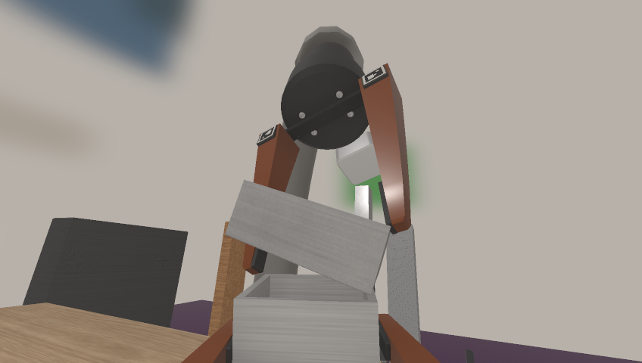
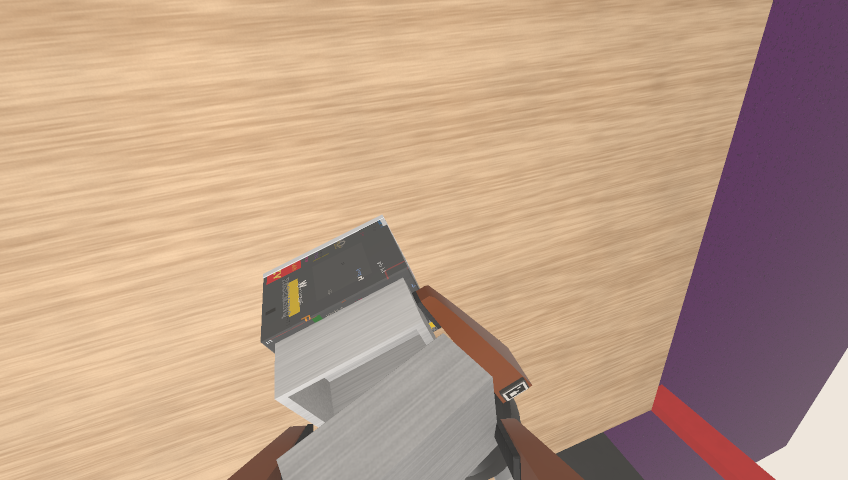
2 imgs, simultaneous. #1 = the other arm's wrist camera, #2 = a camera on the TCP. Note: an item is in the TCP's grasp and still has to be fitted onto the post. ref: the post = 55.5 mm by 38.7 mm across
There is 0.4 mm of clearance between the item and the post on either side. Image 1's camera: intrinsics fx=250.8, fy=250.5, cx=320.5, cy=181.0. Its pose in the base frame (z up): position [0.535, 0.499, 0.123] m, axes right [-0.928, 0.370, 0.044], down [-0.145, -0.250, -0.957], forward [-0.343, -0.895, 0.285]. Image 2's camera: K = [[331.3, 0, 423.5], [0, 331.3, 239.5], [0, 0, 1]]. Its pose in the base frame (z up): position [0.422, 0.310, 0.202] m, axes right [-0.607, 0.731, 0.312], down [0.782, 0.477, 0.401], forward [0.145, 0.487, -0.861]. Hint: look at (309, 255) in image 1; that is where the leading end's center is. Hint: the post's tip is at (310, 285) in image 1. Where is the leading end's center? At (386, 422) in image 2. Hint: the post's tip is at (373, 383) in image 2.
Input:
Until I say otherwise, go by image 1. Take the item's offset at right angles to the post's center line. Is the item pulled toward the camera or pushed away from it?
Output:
pulled
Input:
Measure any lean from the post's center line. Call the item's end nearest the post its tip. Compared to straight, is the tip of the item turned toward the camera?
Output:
No
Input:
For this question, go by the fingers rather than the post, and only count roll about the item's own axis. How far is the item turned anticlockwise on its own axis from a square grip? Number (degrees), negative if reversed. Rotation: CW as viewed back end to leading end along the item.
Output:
13
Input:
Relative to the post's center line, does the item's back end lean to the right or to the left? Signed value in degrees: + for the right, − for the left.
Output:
18
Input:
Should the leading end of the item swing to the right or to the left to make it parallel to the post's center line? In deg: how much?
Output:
right, 18°
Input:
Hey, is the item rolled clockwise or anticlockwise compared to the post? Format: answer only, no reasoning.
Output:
clockwise
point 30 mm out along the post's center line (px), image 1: (310, 219)
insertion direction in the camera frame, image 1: [0.01, 0.99, -0.11]
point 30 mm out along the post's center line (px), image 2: (395, 469)
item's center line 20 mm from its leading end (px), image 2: (419, 472)
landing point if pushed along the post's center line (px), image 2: (376, 387)
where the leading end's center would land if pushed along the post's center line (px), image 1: (309, 287)
